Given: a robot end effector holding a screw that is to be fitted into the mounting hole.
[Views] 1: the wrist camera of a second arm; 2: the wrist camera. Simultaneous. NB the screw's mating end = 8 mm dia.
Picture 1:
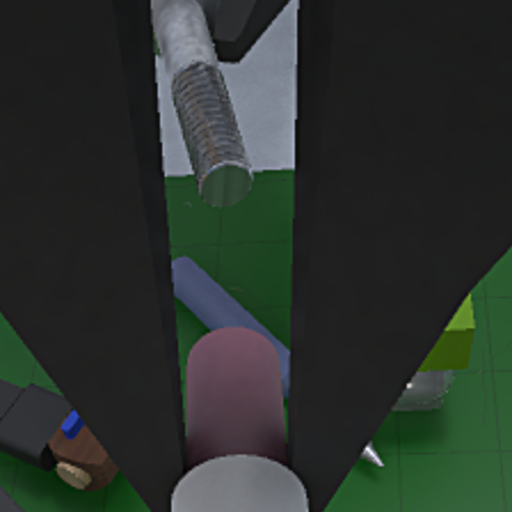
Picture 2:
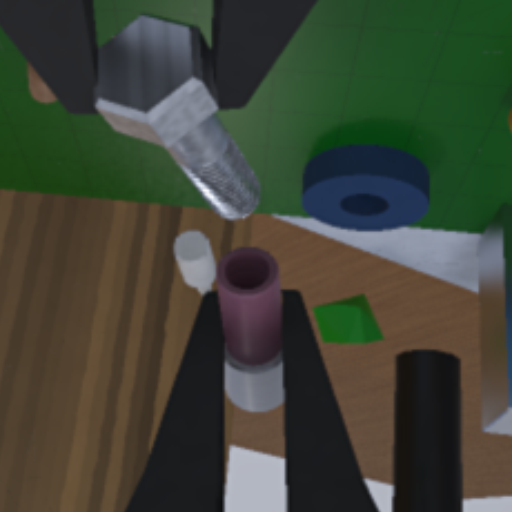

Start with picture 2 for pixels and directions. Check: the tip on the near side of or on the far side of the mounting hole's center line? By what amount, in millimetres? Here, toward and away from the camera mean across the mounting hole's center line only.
7 mm to the near side

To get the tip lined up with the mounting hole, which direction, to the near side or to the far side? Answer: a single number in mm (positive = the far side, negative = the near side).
7

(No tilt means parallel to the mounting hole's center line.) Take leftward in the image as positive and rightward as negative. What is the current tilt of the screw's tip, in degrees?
-12°

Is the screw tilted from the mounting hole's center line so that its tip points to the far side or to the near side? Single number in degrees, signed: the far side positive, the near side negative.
17

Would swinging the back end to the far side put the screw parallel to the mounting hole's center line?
Yes

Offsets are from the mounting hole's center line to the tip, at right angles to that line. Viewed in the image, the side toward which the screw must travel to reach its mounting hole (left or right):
Right

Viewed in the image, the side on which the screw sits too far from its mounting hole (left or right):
Left
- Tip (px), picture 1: [226, 186]
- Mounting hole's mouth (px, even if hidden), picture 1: [233, 364]
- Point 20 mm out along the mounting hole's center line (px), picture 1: [229, 274]
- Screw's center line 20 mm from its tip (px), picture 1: [196, 82]
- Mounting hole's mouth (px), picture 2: [247, 270]
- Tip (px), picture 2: [236, 195]
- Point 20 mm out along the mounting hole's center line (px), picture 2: [240, 198]
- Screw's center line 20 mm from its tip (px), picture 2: [196, 138]
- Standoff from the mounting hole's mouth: 30 mm
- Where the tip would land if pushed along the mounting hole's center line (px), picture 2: [247, 305]
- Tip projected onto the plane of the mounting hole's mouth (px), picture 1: [231, 311]
